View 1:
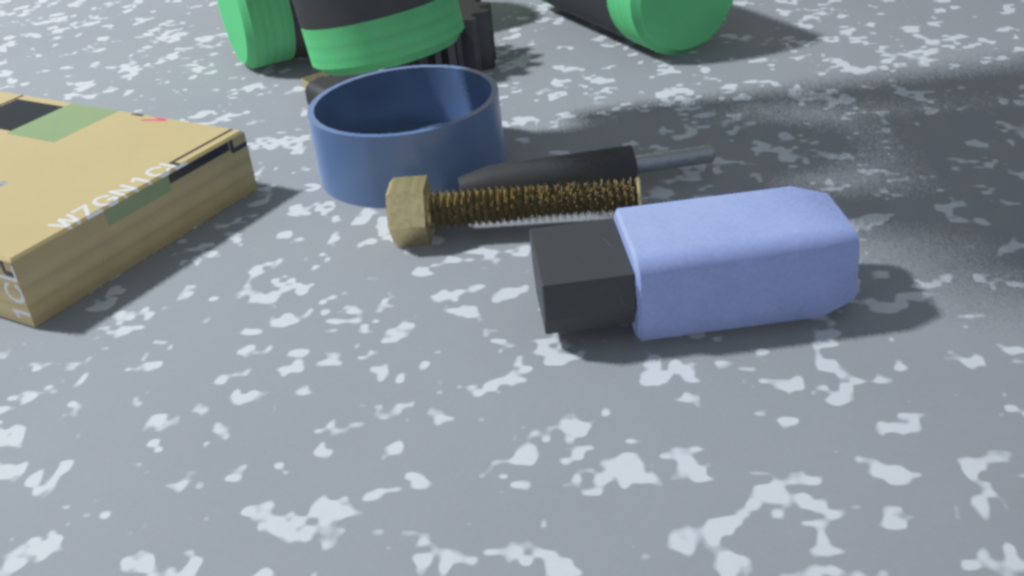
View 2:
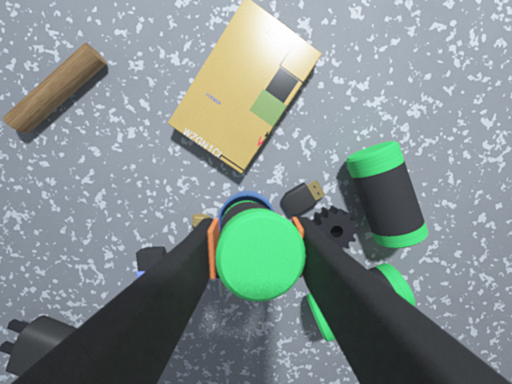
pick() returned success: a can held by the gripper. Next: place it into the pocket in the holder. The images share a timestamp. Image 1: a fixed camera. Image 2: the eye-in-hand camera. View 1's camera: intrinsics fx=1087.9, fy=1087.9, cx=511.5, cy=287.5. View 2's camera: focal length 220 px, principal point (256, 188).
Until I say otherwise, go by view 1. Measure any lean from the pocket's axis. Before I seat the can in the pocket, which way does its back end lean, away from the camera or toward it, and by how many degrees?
Away from the camera, by 8 degrees.
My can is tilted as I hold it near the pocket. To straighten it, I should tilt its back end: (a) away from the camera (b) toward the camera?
b
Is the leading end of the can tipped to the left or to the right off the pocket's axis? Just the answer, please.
right
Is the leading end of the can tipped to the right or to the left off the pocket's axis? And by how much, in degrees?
right, 6°
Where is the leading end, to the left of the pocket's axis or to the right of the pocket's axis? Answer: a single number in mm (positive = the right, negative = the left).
-1.1
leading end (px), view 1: (390, 53)
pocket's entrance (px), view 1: (402, 98)
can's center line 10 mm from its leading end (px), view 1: (378, 9)
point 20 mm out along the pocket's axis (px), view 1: (389, 12)
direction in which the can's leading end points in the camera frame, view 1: [0.22, 0.89, 0.40]
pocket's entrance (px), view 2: (247, 222)
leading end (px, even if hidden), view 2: (246, 225)
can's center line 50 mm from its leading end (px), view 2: (255, 244)
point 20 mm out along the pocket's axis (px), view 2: (245, 231)
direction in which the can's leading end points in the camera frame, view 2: [-0.13, -0.01, 0.99]
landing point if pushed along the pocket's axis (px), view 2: (247, 221)
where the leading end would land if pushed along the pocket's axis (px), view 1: (397, 98)
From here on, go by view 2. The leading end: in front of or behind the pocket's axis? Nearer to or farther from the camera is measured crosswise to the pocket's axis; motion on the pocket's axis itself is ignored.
in front
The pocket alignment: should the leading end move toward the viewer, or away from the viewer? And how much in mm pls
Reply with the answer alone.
away, 1.1 mm
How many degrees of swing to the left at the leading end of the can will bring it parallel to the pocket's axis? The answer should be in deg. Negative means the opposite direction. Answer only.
-6
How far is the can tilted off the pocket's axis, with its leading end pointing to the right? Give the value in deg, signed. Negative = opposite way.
-6
